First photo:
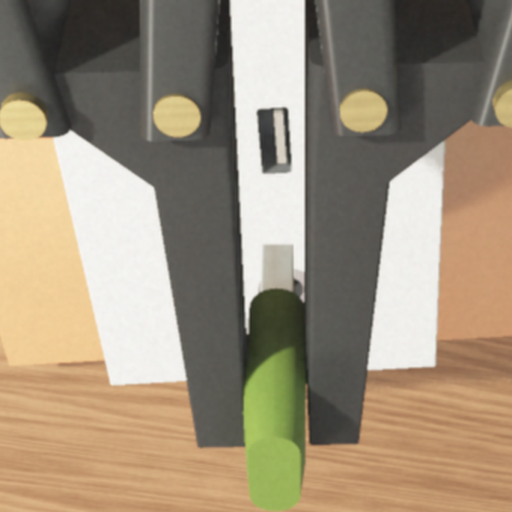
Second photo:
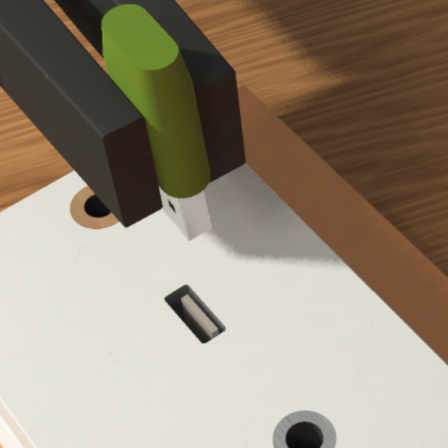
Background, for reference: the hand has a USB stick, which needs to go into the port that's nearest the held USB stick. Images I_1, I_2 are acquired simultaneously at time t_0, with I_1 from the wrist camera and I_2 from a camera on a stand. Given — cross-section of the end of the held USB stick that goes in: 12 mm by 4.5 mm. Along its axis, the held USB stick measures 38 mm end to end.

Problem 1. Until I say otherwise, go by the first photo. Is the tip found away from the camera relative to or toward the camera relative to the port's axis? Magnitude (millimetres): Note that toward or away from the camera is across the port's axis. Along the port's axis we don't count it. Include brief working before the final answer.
The first photo: tip at (278, 275), port at (274, 141)
The second photo: tip at (180, 211), port at (194, 313)
Let g be the gap along the axis, d the offset away from the first photo's camera, and s the offset to the right in the first photo
s ≈ 0.0 mm
In the first photo it looks 19.0 mm out along the axis: 0.55 g + 0.83 d = 19.0
In the second photo it looks 16.1 mm out along the axis: 0.57 g - 0.75 d + 0.32 s = 16.1
Solving: g = 31.2 mm, d = 2.2 mm
=> Away, 2.2 mm

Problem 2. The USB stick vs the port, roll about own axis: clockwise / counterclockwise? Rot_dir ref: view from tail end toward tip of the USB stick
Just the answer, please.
Clockwise

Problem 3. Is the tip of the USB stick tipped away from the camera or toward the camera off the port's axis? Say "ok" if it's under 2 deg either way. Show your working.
Tip at (278, 275)
30 mm back along its center line: (275, 428)
If it were straight, that would be at (283, 428)
The difference has a component of 0.1 px away from the camera
At about 5.36 px/mm, that's 0.1 / 5.36 = 0.0 mm
Its tail end leans asin(0.0 / 30) = 0° that way
=> ok

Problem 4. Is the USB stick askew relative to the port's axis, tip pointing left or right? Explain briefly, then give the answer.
Tip at (278, 275)
30 mm back along its center line: (275, 428)
If it were straight, that would be at (283, 428)
The difference has a component of 7.7 px left
At about 7.9 px/mm, that's 7.7 / 7.9 = 1.0 mm
Its tail end leans asin(1.0 / 30) = 2° that way, so its tip points right
=> Right
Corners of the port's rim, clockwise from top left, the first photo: (255, 108), (288, 106), (293, 172), (261, 175)
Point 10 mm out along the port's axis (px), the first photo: (275, 177)
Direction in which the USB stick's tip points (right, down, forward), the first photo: [0.02, -0.70, 0.72]
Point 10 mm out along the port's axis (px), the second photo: (188, 280)
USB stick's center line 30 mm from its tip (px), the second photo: (149, 77)
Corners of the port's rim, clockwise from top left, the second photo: (162, 298), (186, 283), (227, 329), (203, 345)
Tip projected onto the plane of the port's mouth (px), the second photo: (201, 322)
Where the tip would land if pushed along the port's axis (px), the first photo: (275, 153)

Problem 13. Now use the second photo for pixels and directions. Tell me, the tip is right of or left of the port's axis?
Right

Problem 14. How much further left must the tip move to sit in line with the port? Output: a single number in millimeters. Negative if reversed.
+0.9
